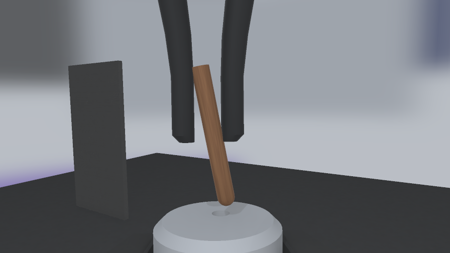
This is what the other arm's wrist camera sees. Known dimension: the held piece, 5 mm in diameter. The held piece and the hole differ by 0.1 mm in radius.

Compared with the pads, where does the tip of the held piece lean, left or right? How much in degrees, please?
11° right
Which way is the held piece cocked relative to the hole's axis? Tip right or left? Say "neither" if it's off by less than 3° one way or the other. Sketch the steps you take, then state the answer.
Tip at [227, 205]
30 mm back along its center line: [207, 102]
If it were straight, that would be at [226, 100]
The difference has a component of 19.2 px left
At about 3.57 px/mm, that's 19.2 / 3.57 = 5.4 mm
Its rear end leans asin(5.4 / 30) = 10° that way, so its tip points right
=> right
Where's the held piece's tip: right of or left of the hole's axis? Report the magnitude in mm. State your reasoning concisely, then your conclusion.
Tip at [227, 205], hole at [220, 213]
Gap along the axis ≈ 2.8 mm
Pushed straight in, it lands at [227, 214]
Its miss has a component of 7.0 px right
Scale that way ≈ 3.43 px/mm
Offset = 7.0 / 3.43 = 2.0 mm
=> 2.0 mm right
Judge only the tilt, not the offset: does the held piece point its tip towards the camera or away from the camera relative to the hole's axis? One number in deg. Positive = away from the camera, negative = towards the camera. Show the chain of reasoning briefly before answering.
If it were straight, the held piece would be seen about 73° from end-on
It's seen about 69° from end-on
Its rear end leans 73 - 69 = 4° towards the camera, so its tip points away from the camera
=> 4
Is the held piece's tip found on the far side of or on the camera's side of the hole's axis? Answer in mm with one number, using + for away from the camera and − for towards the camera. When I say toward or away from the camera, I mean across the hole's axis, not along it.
-1.2
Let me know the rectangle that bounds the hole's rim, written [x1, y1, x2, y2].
[211, 210, 229, 216]
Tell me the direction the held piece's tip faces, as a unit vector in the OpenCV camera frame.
[0.19, 0.97, 0.12]
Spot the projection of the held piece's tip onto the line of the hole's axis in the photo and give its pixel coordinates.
[220, 203]
